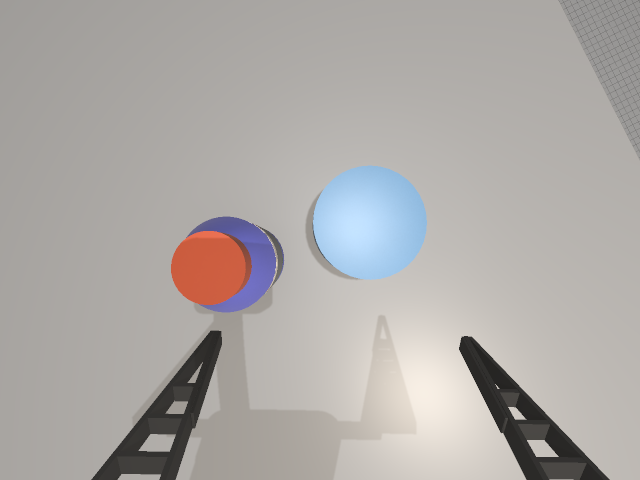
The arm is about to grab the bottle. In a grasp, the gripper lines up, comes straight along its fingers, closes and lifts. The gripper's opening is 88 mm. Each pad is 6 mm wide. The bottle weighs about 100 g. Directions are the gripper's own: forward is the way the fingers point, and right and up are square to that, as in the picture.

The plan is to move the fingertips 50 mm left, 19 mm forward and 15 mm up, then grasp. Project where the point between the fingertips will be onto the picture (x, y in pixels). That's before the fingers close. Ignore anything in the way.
[213, 275]

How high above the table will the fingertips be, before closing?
105 mm

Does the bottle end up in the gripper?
Yes

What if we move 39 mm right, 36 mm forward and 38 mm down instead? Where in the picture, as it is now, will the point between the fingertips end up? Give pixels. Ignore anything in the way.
[411, 358]

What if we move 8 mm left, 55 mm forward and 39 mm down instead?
[315, 334]

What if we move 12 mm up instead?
[343, 312]

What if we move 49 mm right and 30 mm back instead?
[508, 403]
